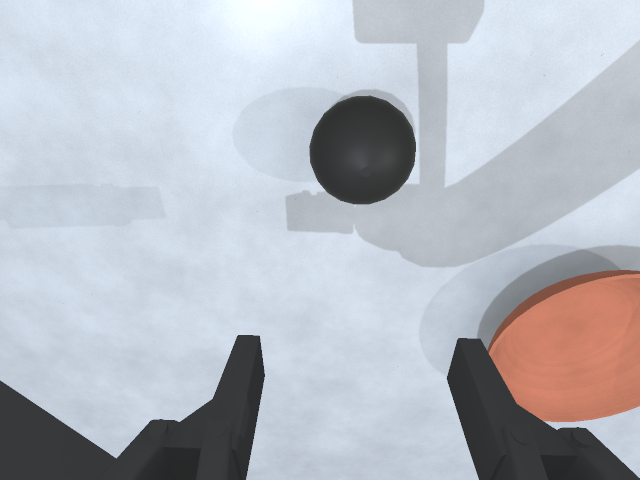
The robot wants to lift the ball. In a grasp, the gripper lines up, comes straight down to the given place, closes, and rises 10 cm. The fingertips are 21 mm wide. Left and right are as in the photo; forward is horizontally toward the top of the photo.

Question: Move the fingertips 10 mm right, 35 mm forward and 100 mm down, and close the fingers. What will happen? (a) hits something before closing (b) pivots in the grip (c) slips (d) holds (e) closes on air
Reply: d

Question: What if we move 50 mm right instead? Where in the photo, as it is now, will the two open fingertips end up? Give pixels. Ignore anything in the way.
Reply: (406, 359) and (598, 362)

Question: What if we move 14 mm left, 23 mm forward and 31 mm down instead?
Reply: (234, 250) and (404, 252)

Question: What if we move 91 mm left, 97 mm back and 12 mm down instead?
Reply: (108, 461) and (233, 464)

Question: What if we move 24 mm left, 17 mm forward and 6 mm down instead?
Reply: (192, 308) and (385, 310)
